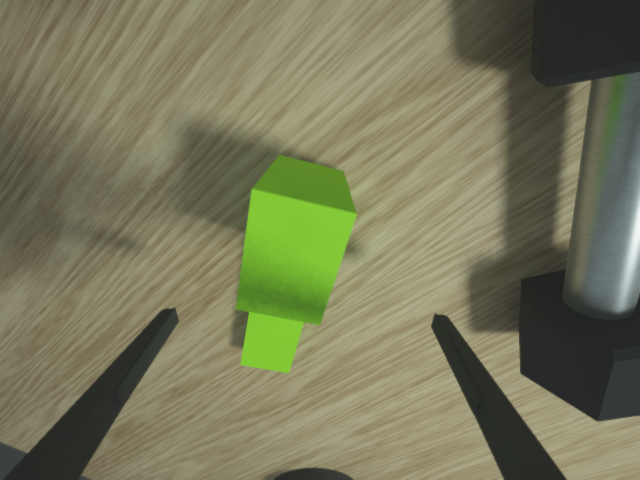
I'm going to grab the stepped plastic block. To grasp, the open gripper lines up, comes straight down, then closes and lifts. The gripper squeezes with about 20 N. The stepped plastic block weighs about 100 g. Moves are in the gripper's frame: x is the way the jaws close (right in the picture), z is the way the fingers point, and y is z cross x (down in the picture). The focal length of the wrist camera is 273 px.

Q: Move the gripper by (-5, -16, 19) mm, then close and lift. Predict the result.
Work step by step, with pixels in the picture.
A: Open fingertips: (177, 258) and (413, 263)
Their height above the table: 24 mm
Way in: clear.
The fingers overlap it by 32 mm from their tips.
Width at the pads: 32 mm
Once gripped, the pads press on it about 5° from head-on.
Weight: about 100 g
Center of mass: (289, 262), 2 mm horizontally from the middle of where it's gripped
The pads can hold that.
Answer: It's held firmly, and lifts cleanly.
